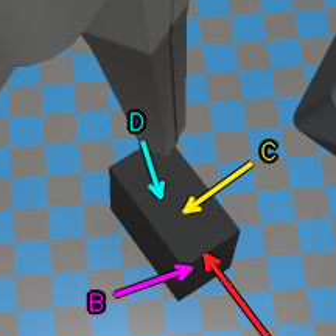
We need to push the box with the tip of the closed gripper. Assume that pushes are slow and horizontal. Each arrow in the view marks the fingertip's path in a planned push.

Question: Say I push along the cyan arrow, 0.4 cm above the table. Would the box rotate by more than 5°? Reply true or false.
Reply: false

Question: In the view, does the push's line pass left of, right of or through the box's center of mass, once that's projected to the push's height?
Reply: Through it

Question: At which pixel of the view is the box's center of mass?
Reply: (171, 219)

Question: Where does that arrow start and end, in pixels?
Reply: From (143, 142) to (160, 196)
